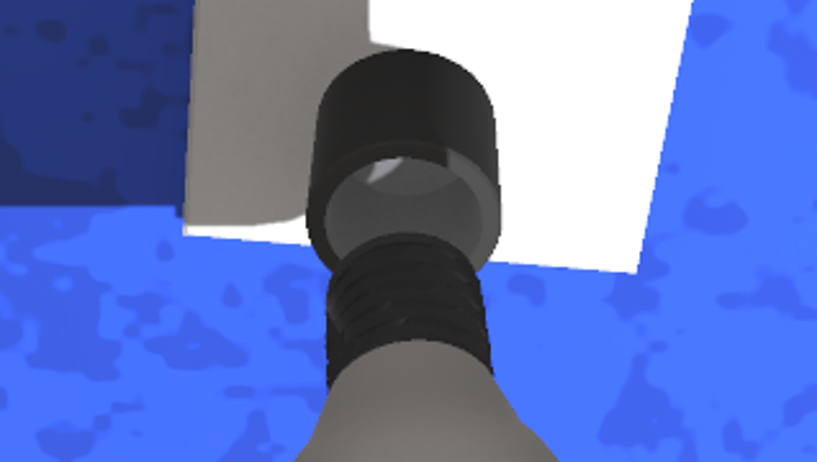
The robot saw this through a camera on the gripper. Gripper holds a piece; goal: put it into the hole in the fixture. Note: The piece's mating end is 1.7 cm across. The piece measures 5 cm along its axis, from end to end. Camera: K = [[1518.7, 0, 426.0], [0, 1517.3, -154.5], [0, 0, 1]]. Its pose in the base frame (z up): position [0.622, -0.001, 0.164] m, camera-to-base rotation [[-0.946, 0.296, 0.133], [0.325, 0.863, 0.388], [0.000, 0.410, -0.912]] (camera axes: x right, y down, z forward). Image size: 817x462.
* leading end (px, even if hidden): x=403, y=290
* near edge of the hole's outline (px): x=405, y=158
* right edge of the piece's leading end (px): x=474, y=288
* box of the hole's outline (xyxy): [325, 158, 482, 285]
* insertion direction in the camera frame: [0.00, -0.41, 0.91]
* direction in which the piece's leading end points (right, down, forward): [-0.07, -0.41, 0.91]
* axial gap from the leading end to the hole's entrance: 11.3 mm
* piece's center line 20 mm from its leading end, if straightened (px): x=400, y=432
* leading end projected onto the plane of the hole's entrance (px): x=404, y=223
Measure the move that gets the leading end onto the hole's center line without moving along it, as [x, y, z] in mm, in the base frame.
[0.0, -0.1, 0.0]
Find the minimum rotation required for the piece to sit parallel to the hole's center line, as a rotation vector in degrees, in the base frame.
[1, 4, 0]
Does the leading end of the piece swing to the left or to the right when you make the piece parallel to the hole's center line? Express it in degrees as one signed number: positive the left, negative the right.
-4
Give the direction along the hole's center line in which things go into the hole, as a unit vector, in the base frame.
[0.00, 0.00, -1.00]
